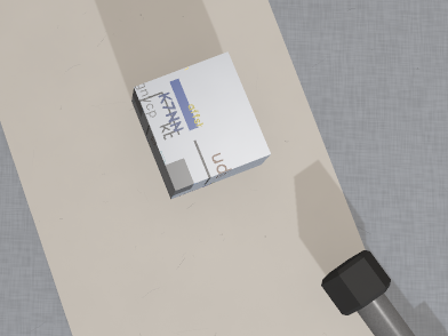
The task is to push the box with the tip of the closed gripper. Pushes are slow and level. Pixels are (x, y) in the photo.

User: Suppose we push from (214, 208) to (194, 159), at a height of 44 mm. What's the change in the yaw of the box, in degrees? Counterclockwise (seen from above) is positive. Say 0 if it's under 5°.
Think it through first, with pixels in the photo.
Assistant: In the photo, it goes mostly up.
The center of mass is at (198, 126). Projected to the push's height, it's at (201, 121).
The push's line passes left of the center of mass.
Pushing up, left of the center of mass, turns it clockwise.
Answer: -18
